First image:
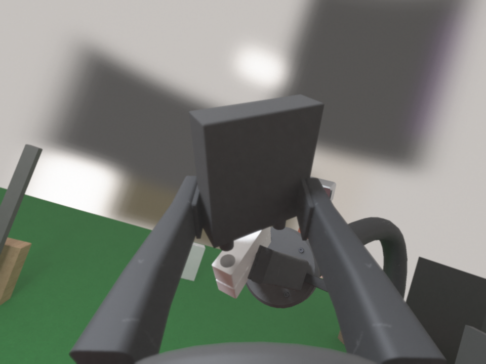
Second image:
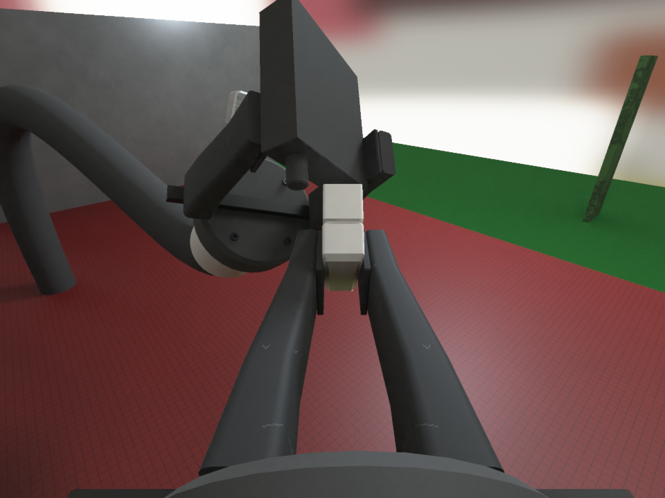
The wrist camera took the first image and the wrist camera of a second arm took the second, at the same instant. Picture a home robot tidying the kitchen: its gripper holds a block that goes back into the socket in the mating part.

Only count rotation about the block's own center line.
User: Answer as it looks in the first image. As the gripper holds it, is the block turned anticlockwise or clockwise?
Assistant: Anticlockwise

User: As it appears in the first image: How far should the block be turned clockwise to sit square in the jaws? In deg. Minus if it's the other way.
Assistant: 29

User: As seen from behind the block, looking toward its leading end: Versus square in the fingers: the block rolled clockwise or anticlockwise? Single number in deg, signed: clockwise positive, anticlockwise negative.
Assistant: -29
